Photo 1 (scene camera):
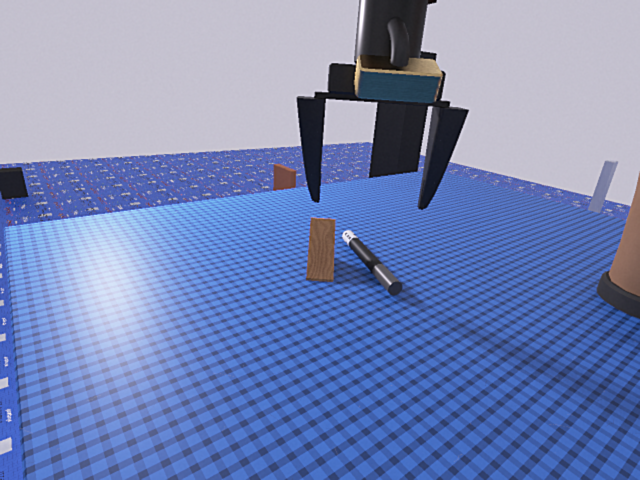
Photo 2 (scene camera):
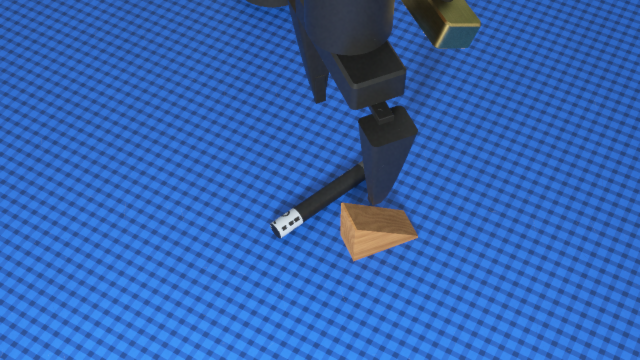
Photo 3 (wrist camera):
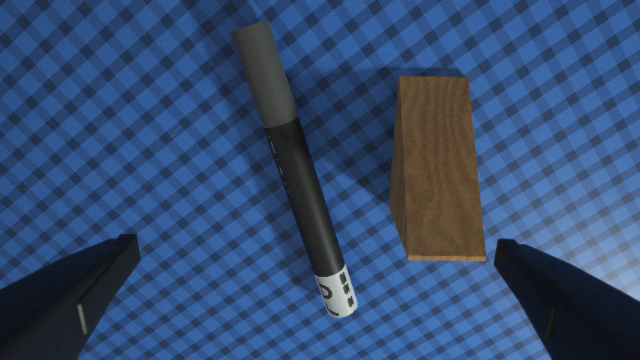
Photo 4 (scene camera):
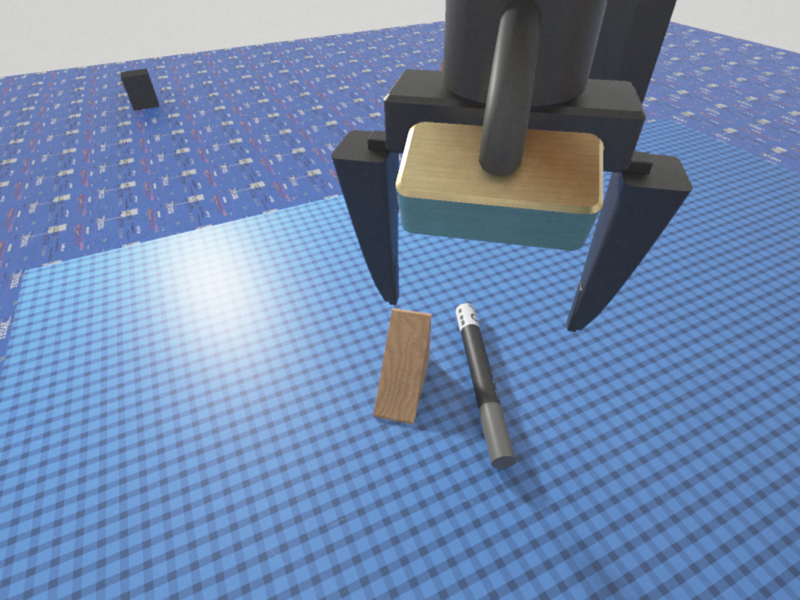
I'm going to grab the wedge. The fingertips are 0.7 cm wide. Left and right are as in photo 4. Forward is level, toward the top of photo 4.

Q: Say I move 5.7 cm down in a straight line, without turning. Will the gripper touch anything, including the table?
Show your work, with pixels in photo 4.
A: Path of the gripper's tip: (479, 313) to (471, 369)
Height above the table: 7.5 cm to 1.8 cm
After 3.7 cm, a finger hits the wedge at (394, 333).
Answer: Yes
